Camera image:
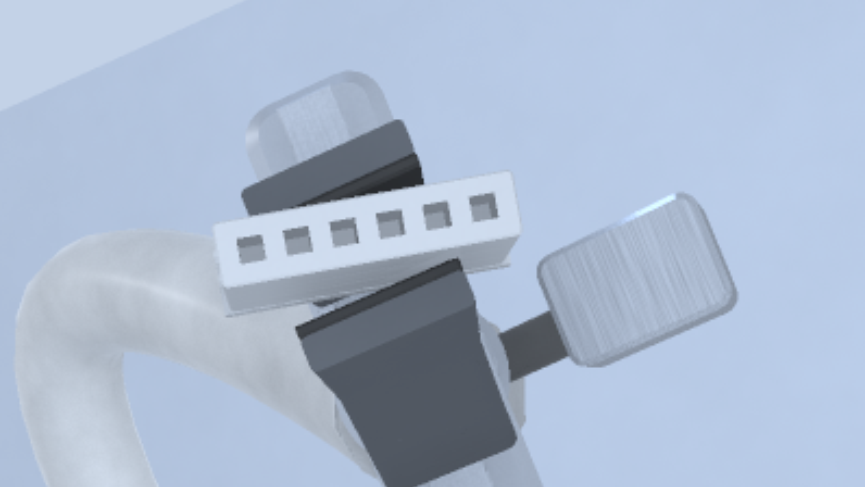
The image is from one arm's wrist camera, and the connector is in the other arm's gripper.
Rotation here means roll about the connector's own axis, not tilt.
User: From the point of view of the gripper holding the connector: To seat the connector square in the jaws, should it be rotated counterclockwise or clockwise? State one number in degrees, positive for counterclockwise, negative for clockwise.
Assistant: -12
